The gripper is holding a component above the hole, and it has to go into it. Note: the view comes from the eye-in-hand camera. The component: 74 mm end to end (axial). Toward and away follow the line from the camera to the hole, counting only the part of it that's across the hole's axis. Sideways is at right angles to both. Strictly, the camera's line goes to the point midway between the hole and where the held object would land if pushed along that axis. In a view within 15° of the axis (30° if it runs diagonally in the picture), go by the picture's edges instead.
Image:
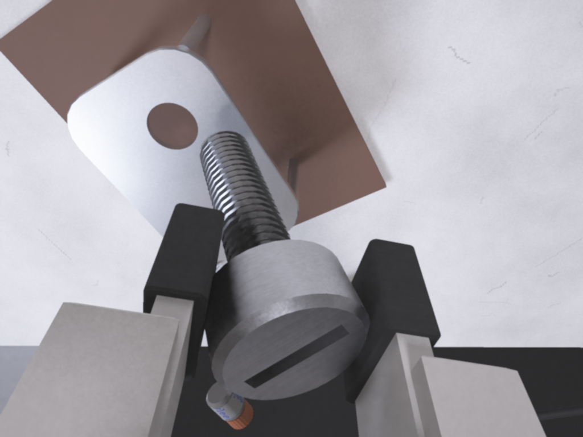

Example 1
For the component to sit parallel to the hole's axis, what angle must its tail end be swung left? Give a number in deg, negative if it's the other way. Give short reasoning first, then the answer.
Tip at x=224, y=152
50 mm back along its center line: x=264, y=264
If it were straight, that would be at x=193, y=264
The difference has a component of 64.9 px right
At about 4.5 px/mm, that's 64.9 / 4.5 = 14.4 mm
Its tail end leans asin(14.4 / 50) = 17° that way, so its tip points left
So: 17
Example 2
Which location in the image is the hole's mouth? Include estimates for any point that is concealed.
x=172, y=127
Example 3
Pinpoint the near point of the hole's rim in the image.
x=180, y=105
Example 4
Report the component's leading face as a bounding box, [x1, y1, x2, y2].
[200, 130, 247, 172]
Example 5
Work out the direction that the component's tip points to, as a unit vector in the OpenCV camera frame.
[-0.28, -0.61, 0.74]
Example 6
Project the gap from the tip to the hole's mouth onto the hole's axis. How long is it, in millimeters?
11.3 mm
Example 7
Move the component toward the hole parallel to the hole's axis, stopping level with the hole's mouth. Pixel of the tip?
x=229, y=135
